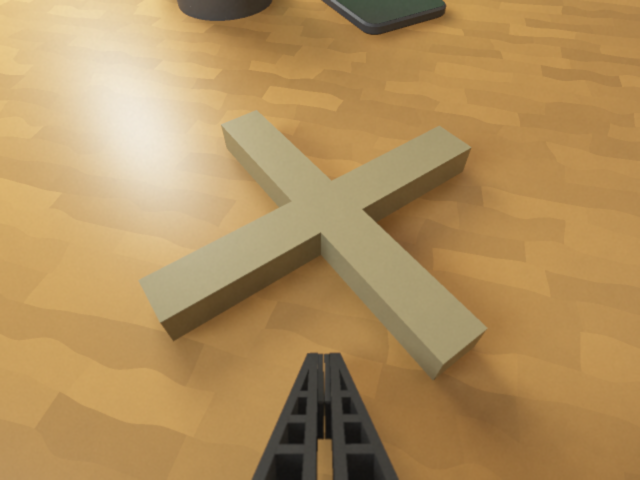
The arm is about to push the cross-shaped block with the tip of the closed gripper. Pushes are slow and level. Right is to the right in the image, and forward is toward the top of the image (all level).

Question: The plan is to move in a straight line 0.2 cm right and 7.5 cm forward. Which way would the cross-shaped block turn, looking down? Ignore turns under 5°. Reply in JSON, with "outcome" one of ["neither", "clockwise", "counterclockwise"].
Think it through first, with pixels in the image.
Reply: The push goes from (324, 369) to (327, 210).
In the image, it goes mostly up.
The center of mass is at (326, 217).
The push's line passes through the center of mass.
Pushing up, through the center of mass, slides it with almost no turn.
Answer: {"outcome": "neither"}

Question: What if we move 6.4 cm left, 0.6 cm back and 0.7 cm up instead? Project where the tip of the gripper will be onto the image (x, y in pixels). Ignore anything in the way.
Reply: (130, 380)

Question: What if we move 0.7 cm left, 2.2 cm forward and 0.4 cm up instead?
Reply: (306, 308)

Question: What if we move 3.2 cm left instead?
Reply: (232, 369)

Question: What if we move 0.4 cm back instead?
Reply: (325, 380)

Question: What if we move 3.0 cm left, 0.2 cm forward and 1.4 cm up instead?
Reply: (230, 348)

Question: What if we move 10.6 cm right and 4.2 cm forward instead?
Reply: (580, 266)
